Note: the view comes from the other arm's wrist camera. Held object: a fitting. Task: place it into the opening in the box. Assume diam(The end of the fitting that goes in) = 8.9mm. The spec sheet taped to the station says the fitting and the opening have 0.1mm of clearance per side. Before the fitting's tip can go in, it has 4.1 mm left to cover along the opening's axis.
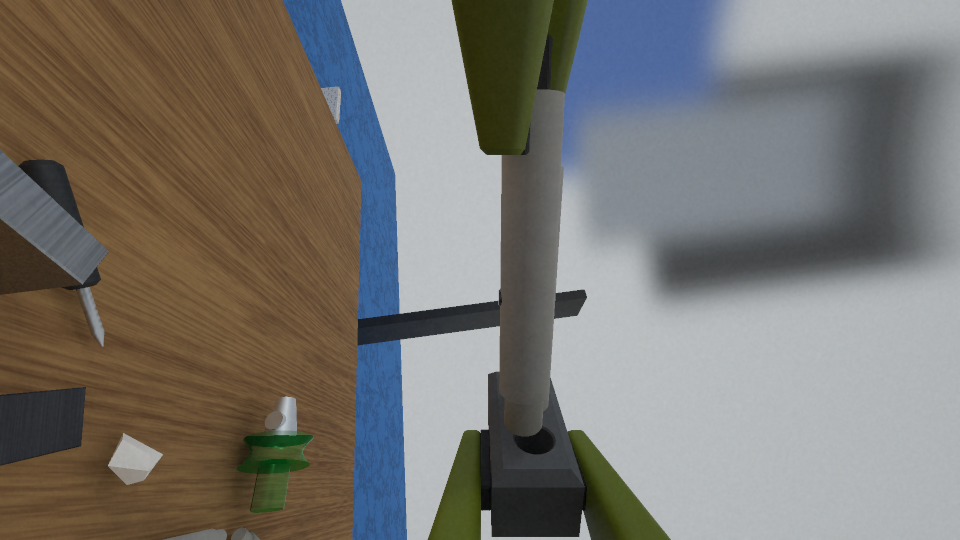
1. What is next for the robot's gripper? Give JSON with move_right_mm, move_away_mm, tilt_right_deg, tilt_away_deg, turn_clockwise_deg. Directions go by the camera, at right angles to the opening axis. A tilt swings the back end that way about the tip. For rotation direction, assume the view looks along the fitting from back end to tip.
{"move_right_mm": 2.8, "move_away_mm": 0.5, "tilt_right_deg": 1, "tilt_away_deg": -2, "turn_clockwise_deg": 0}
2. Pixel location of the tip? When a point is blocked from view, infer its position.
x=523, y=424
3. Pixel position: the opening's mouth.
x=534, y=438
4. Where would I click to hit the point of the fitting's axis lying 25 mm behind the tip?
x=526, y=325
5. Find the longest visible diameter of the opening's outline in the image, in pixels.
39
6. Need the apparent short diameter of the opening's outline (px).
27
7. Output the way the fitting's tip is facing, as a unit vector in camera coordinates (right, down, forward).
[0.00, 0.96, 0.27]
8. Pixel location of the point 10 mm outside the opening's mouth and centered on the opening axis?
x=536, y=402
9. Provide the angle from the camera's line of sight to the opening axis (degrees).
49
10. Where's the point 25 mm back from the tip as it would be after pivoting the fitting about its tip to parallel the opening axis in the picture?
x=527, y=327
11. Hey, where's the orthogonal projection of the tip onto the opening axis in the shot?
x=535, y=423
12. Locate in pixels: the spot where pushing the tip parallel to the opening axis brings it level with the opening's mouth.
x=522, y=438
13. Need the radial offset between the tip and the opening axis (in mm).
3
